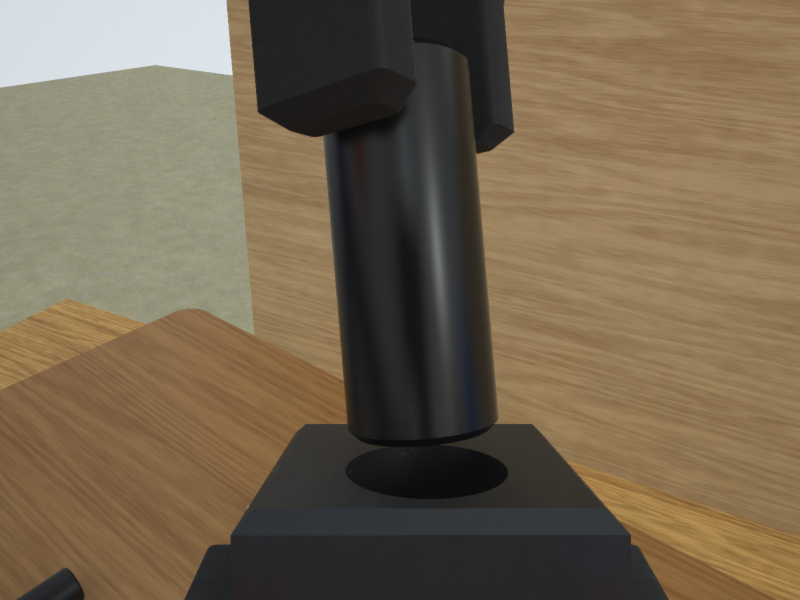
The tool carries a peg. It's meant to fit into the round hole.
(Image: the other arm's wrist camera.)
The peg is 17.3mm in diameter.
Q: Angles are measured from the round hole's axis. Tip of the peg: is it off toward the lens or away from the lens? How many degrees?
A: Toward the lens, 2.7°
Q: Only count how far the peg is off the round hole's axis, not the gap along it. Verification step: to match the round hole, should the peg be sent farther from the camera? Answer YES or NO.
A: NO
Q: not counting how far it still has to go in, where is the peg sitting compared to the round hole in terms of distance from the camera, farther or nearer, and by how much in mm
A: farther, 3.7 mm
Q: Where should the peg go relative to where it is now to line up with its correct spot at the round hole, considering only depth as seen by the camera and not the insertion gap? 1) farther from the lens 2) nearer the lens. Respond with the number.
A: 2
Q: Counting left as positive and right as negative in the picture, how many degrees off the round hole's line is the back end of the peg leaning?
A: 4.9°
